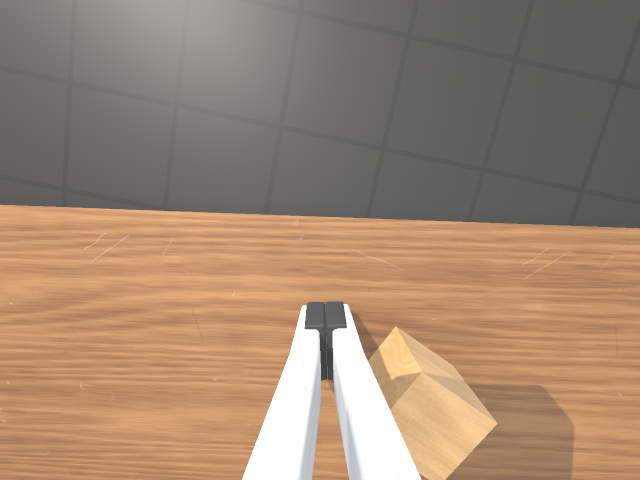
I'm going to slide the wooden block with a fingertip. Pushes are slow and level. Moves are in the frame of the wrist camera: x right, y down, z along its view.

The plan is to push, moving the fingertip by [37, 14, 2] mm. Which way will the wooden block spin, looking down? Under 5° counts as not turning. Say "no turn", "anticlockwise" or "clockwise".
clockwise

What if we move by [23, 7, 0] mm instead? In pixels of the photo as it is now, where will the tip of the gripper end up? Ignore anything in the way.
[380, 344]
